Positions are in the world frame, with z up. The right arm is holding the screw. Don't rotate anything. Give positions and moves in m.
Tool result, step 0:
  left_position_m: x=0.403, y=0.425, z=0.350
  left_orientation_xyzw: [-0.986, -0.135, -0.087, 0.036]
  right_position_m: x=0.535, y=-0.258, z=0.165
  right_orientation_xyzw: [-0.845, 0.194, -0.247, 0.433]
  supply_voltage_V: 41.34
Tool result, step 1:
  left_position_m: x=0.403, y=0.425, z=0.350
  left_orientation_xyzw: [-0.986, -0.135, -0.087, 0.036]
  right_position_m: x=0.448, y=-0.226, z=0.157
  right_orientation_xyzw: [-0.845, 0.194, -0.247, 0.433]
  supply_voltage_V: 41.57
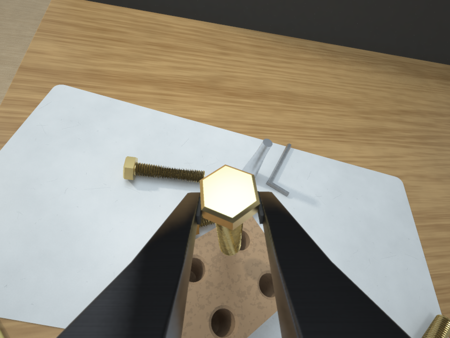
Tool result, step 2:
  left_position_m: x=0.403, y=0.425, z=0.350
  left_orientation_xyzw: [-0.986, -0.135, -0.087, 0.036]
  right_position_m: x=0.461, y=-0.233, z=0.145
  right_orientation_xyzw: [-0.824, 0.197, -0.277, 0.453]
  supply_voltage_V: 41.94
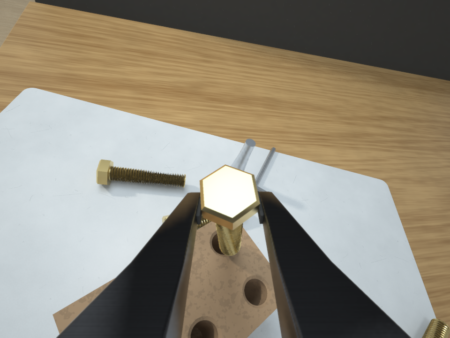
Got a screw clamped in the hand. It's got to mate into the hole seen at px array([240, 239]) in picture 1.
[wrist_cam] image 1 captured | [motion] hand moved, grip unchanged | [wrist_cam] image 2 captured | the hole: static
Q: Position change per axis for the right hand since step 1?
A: x=0.013, y=-0.007, z=-0.012
